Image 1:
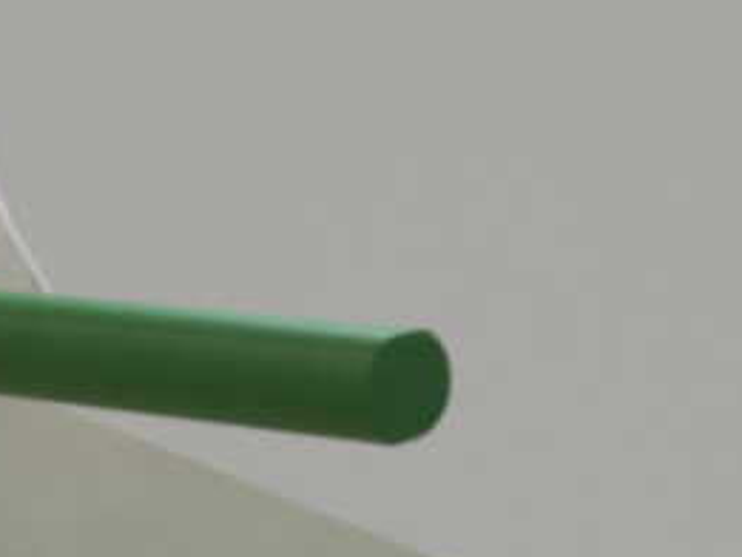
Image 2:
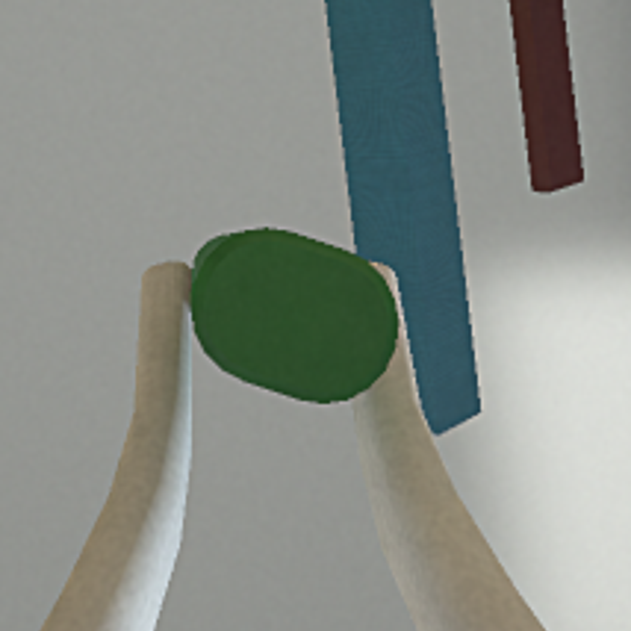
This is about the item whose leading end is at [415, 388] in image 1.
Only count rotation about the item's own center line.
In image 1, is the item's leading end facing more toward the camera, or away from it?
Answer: toward

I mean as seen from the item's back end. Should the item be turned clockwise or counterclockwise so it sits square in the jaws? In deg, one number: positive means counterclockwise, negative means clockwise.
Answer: 18
